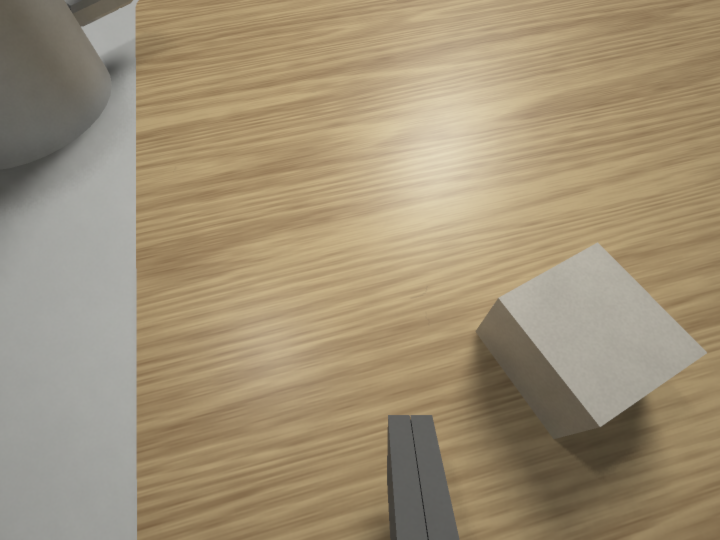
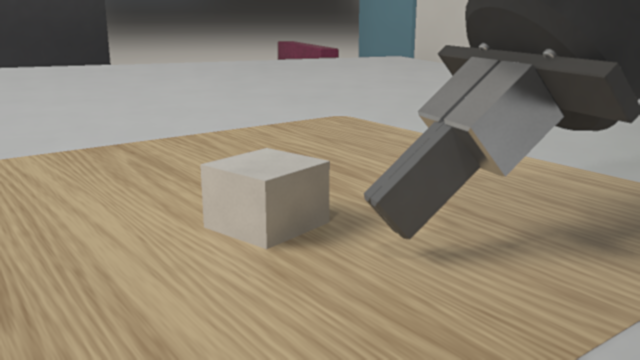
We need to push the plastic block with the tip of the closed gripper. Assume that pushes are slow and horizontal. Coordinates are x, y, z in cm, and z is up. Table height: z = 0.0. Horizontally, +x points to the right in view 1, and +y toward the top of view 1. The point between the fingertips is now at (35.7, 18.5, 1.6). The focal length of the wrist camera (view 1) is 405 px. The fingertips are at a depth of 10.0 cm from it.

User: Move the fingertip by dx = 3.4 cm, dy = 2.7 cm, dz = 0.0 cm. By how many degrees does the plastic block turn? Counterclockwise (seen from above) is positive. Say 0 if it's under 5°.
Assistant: -17
